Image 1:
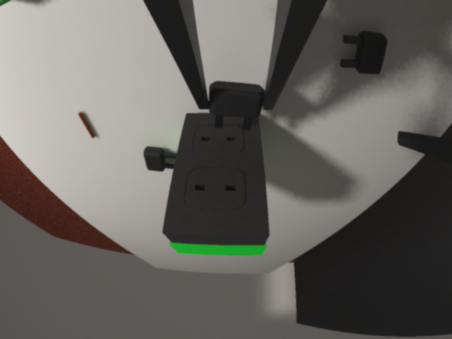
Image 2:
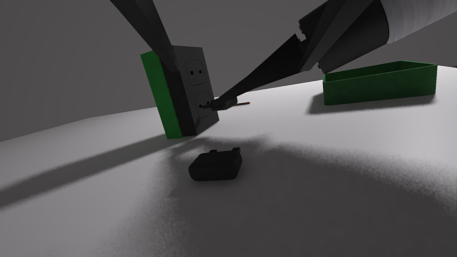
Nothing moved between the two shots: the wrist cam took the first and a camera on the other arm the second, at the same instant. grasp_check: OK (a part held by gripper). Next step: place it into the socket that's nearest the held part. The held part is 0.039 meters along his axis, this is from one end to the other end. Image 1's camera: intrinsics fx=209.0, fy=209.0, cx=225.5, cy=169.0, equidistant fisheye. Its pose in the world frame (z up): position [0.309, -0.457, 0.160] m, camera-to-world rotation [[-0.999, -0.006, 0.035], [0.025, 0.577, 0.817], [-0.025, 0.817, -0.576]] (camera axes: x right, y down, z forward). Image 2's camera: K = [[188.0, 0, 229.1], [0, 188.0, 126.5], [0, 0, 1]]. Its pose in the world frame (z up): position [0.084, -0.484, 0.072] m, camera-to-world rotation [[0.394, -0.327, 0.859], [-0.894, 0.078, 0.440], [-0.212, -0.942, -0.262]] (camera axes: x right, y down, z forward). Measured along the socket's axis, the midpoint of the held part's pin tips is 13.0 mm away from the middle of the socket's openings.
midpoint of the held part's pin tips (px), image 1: [232, 127]
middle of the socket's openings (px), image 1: [218, 138]
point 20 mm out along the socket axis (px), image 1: [217, 120]
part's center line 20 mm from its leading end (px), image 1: [234, 108]
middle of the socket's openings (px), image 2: [204, 104]
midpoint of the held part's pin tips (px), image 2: [207, 105]
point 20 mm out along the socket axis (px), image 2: [216, 102]
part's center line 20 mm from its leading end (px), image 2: [219, 103]
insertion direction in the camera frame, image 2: [-0.89, 0.08, 0.44]
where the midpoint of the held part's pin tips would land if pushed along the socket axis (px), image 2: [200, 106]
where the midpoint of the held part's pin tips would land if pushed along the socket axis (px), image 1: [232, 139]
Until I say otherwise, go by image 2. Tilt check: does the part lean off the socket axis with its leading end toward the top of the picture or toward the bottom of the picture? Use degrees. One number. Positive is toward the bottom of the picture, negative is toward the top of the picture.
-1
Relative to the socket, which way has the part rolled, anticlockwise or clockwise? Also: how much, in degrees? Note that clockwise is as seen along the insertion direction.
1° clockwise
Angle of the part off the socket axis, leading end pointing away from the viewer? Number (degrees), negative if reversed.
5
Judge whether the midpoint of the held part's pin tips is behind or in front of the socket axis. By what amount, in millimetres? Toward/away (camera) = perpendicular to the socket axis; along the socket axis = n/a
11.8 mm in front
